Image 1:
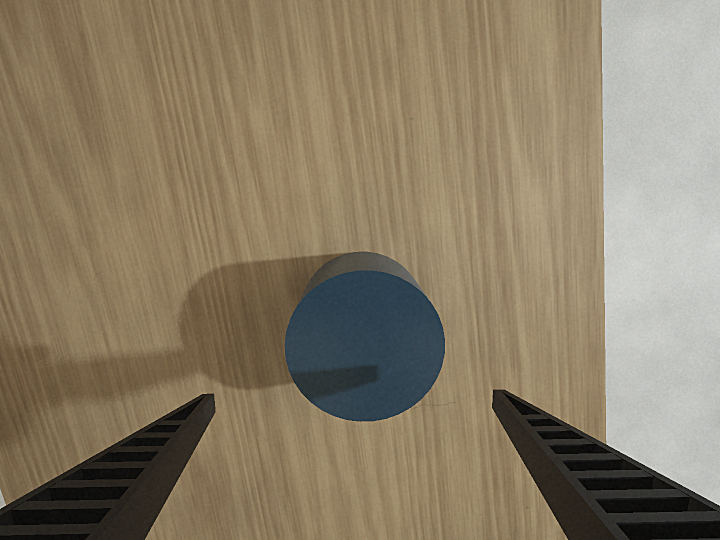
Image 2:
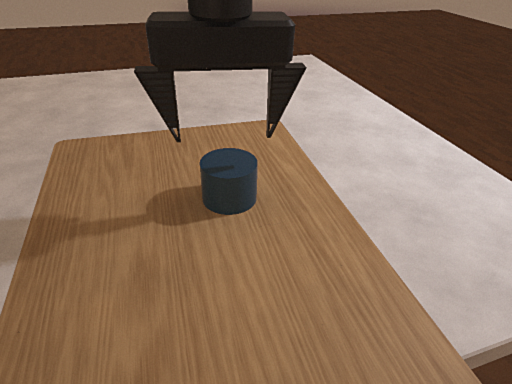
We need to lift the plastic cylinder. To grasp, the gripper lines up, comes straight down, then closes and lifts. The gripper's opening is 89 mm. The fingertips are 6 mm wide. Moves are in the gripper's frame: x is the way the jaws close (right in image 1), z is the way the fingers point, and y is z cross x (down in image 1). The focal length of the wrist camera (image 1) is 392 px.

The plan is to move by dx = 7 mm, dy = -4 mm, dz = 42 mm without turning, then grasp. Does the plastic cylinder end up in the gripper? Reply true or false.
true
